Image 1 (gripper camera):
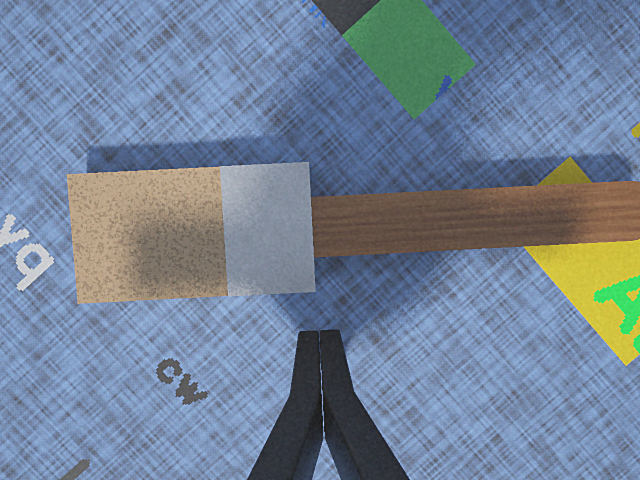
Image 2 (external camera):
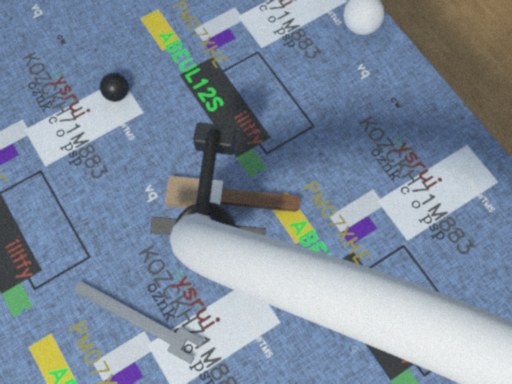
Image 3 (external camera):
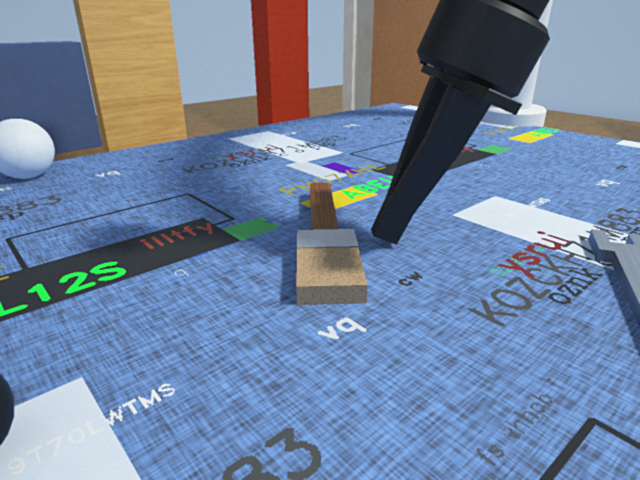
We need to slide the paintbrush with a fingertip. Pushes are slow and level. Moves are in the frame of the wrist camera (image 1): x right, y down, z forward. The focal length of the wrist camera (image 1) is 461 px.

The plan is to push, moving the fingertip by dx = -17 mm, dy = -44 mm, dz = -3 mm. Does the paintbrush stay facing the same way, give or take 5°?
No.

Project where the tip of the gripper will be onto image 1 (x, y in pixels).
(263, 212)

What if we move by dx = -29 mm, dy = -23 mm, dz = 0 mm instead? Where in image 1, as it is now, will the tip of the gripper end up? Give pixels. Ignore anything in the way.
(227, 281)
